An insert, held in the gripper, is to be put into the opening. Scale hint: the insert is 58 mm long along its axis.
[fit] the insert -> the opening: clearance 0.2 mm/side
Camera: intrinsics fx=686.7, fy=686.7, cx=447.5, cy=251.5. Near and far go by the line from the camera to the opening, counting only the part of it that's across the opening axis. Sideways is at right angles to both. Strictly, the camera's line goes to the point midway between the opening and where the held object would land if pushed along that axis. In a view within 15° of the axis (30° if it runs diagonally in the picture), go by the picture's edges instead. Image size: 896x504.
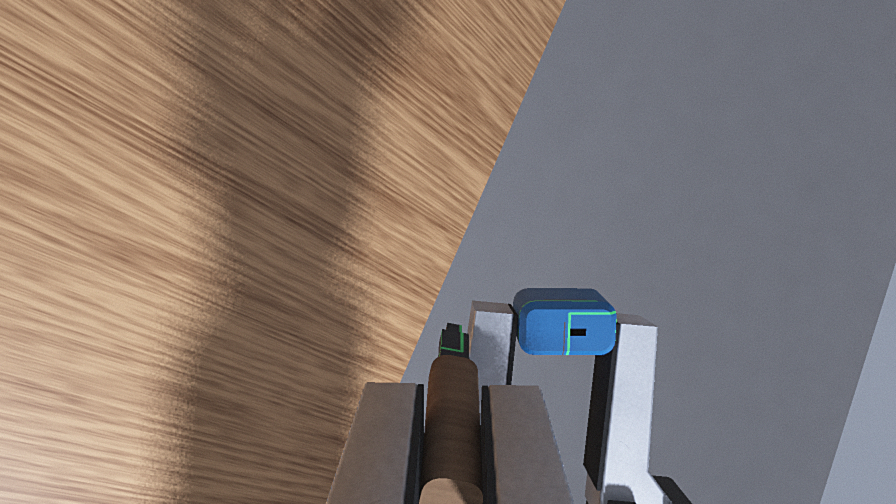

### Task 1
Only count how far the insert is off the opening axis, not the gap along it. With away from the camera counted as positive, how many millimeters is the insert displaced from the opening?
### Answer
-12.4 mm

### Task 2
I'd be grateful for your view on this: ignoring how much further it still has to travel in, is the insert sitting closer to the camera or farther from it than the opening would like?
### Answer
closer

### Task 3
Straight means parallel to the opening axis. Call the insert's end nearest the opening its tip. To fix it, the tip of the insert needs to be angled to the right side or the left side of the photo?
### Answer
It needs to be angled to the left side.

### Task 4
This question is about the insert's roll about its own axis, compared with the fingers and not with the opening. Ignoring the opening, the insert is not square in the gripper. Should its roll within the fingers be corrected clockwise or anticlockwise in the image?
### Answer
Anticlockwise

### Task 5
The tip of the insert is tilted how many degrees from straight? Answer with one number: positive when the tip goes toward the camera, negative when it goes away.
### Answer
+11°

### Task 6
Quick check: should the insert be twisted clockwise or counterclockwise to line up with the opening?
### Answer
counterclockwise

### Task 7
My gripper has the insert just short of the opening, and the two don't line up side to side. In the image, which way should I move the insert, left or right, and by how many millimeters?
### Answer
Right, 27.1 mm
